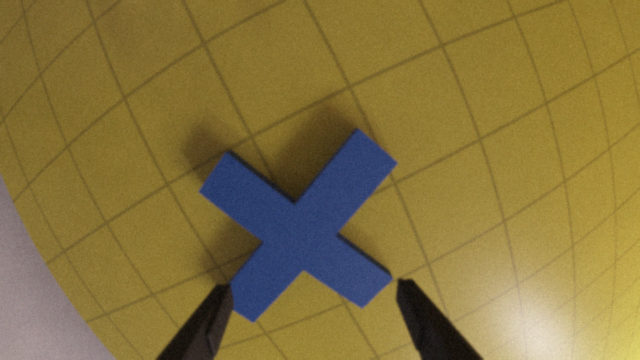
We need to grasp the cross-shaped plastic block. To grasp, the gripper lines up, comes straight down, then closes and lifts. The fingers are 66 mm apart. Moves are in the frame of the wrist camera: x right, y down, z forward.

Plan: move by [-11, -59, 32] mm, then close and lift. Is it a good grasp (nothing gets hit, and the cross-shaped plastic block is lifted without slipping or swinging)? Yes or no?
No

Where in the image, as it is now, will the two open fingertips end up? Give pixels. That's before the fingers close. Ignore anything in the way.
[226, 152] and [360, 148]

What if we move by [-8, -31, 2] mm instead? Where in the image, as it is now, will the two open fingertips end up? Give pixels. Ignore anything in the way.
[212, 218] and [378, 214]
